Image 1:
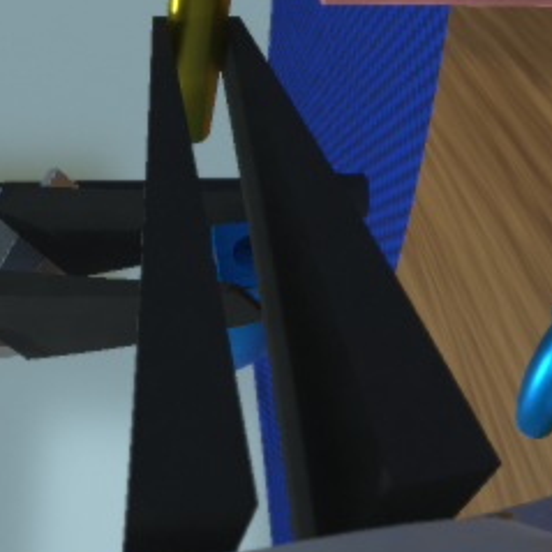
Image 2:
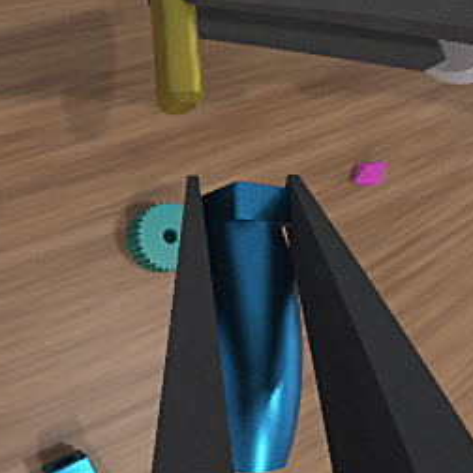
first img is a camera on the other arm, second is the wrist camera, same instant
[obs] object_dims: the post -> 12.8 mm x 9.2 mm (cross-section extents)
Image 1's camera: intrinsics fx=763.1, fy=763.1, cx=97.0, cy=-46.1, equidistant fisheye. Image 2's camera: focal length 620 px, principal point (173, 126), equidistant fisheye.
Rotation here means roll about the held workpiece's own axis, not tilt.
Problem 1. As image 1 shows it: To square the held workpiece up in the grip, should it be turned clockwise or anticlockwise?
clockwise
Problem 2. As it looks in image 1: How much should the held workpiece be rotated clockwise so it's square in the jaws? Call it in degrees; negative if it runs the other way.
27.5
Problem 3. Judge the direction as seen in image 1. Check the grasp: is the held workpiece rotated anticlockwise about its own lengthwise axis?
yes
